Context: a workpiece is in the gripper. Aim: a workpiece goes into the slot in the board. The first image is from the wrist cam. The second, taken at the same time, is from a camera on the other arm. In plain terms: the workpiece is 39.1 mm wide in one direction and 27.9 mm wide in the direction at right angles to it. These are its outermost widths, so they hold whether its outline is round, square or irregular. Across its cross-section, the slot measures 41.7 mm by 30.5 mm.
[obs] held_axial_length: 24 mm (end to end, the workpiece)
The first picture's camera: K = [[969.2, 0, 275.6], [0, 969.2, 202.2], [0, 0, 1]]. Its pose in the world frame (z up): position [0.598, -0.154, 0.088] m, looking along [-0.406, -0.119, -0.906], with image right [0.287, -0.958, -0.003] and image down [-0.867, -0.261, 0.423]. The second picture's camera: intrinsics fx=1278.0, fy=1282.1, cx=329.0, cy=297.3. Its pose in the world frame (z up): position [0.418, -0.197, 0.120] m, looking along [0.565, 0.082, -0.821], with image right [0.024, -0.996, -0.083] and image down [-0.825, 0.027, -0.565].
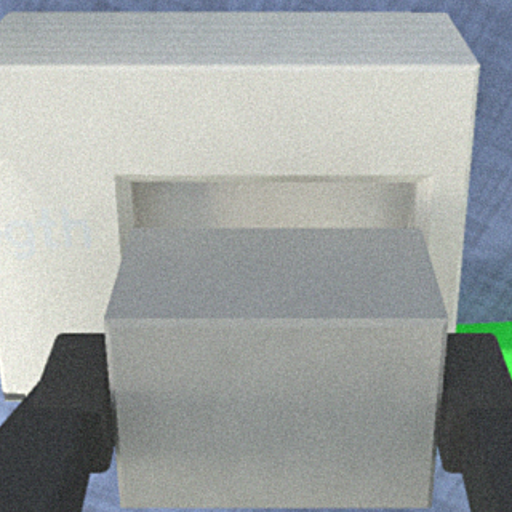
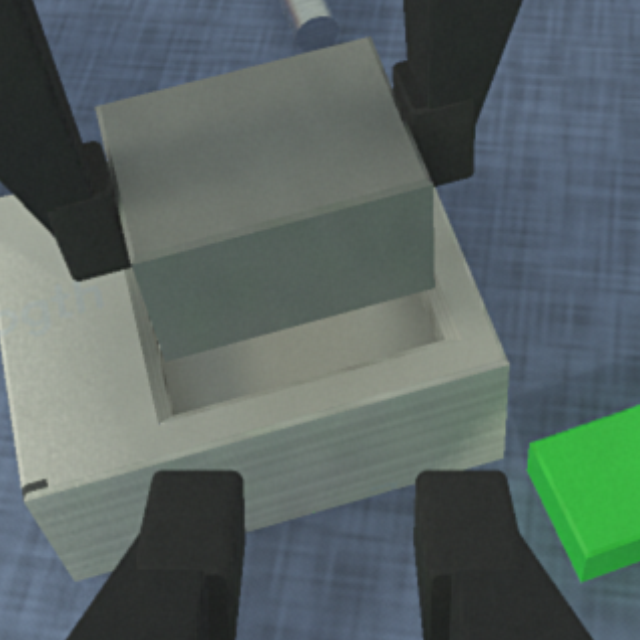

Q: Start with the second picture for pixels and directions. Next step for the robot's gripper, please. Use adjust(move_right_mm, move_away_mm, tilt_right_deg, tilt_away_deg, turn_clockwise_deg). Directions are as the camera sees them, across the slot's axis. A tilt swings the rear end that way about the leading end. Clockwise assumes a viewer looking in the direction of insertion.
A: adjust(-0.3, 0.0, 0, 0, 0)
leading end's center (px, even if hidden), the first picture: (276, 313)
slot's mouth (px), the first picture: (274, 280)
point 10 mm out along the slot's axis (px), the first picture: (273, 315)
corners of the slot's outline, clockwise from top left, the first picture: (129, 187), (418, 187), (406, 364), (141, 364)
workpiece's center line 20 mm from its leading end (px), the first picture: (276, 400)
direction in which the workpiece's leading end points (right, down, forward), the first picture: [0.00, -0.43, 0.90]
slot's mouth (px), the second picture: (283, 288)
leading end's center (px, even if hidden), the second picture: (277, 251)
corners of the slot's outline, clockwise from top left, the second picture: (132, 248), (385, 180), (444, 332), (169, 409)
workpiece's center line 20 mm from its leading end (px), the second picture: (261, 162)
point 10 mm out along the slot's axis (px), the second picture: (275, 249)
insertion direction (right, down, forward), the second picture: [0.08, 0.56, 0.82]
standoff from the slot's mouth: 9.5 mm
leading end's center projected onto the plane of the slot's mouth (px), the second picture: (285, 288)
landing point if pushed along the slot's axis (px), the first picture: (276, 280)
